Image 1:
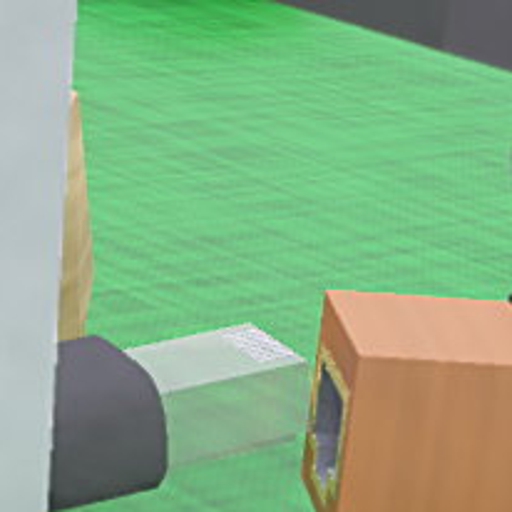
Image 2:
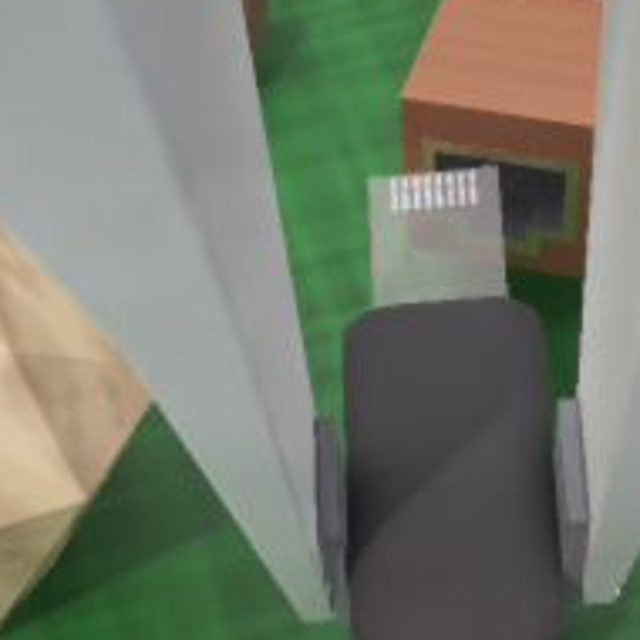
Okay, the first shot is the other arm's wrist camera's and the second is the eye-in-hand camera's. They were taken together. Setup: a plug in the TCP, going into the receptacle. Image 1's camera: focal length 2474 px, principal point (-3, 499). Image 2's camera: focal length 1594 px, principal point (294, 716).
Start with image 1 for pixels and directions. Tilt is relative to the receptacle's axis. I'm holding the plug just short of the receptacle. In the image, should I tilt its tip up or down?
Down
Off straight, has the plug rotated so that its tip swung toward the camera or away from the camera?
Away from the camera
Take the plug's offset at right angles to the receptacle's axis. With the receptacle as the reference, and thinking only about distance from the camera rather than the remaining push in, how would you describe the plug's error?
Further from the camera than the target
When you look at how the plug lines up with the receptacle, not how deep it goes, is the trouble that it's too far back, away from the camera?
Yes
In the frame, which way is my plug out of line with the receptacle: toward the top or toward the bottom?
top
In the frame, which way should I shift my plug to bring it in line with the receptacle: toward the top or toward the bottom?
bottom
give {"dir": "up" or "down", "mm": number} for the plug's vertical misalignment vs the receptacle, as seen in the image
{"dir": "up", "mm": 4}
